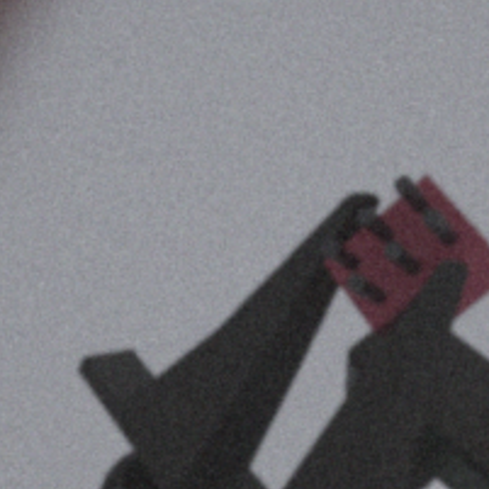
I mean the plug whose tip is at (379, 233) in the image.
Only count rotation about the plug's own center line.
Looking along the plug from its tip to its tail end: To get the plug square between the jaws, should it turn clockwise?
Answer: No

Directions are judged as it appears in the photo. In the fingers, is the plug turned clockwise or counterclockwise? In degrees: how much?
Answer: 11° clockwise

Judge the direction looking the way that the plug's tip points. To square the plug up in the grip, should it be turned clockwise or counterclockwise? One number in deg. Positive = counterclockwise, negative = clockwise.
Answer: -11
